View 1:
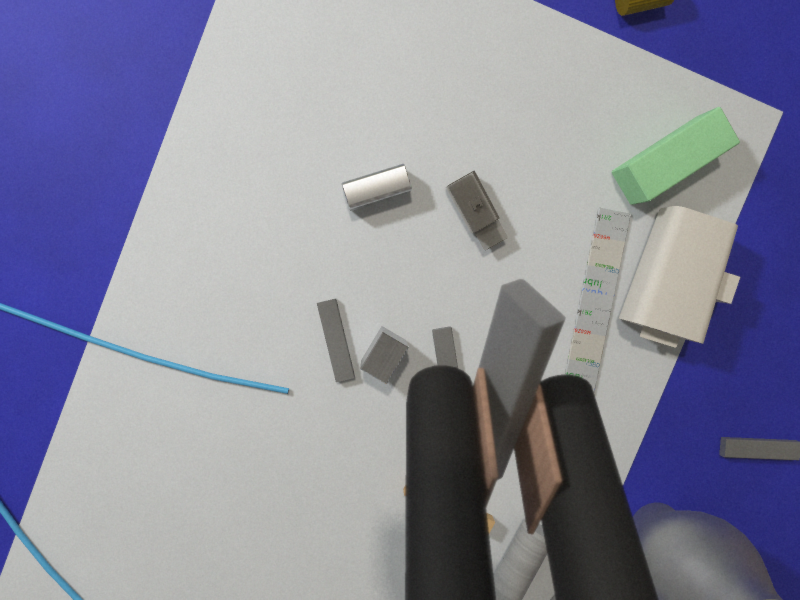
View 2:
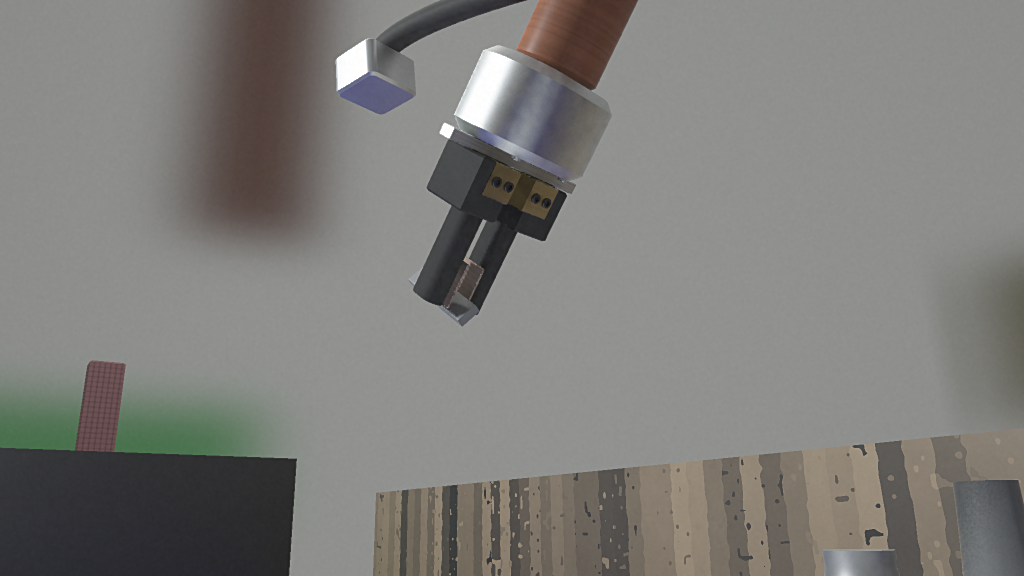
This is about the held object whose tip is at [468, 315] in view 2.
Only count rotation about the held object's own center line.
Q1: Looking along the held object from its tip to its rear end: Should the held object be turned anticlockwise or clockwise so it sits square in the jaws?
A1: anticlockwise
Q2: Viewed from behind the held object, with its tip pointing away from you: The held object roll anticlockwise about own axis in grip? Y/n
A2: yes
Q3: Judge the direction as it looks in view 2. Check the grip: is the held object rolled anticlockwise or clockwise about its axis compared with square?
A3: clockwise
